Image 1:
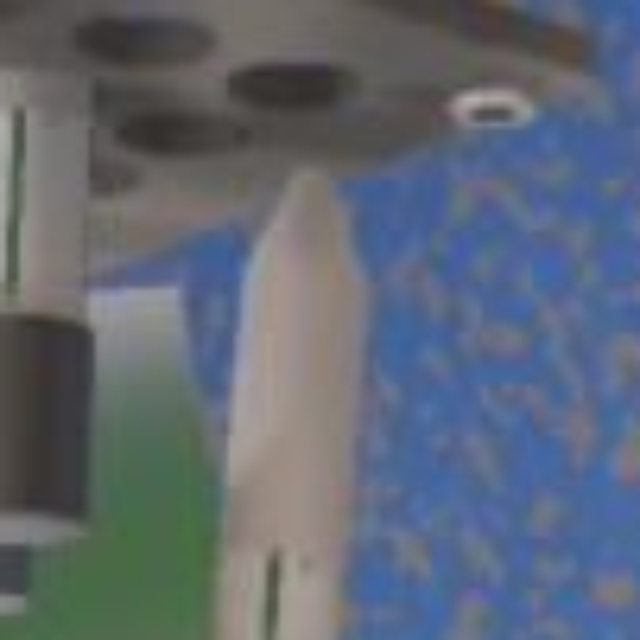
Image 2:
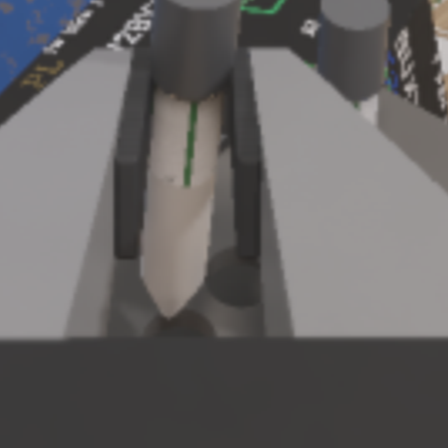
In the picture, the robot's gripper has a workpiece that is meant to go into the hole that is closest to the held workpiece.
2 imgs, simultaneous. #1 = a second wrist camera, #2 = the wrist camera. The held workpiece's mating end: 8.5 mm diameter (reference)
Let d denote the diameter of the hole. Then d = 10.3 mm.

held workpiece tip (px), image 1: (313, 171)
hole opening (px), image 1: (294, 86)
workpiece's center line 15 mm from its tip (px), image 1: (297, 382)
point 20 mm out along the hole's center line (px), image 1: (293, 363)
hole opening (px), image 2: (179, 341)
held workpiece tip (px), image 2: (169, 310)
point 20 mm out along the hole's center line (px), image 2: (178, 233)
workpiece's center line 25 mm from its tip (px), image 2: (181, 171)
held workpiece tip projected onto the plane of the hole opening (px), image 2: (169, 344)
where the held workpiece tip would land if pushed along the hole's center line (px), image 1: (313, 84)
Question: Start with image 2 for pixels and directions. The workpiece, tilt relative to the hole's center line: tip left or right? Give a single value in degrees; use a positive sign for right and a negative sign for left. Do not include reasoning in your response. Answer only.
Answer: -4
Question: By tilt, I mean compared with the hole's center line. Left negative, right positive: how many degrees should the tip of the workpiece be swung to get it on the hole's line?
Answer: 4°
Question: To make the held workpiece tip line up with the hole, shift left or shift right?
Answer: right
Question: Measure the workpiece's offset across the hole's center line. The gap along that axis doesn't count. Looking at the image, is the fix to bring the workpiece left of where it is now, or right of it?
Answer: The fix is to bring it right.
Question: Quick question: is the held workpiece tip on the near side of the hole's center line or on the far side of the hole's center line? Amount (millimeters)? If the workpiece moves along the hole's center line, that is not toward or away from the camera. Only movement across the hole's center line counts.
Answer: 0.4 mm to the near side
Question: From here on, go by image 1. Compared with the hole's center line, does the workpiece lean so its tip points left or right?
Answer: right
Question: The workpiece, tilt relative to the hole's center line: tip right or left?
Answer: right
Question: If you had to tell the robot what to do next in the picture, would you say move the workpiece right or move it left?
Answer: I'd say move it left.
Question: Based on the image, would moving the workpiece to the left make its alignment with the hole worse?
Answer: No
